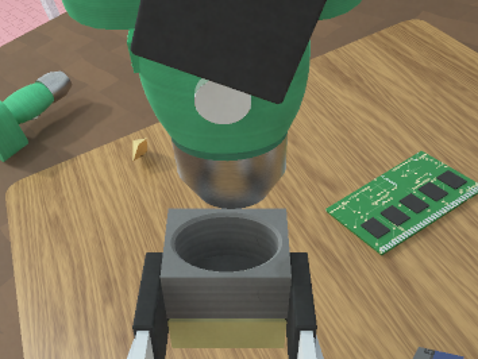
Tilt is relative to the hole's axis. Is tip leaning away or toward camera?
away

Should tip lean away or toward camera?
toward

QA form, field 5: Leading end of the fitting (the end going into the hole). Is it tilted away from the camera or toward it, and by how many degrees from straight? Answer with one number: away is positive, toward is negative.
8.4°

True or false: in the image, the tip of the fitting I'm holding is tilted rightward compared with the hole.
True

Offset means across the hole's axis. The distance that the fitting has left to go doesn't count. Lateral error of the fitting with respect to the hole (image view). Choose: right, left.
Right

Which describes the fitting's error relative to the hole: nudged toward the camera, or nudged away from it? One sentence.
It's nudged away from the camera.

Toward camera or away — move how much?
1.9 mm toward the camera.
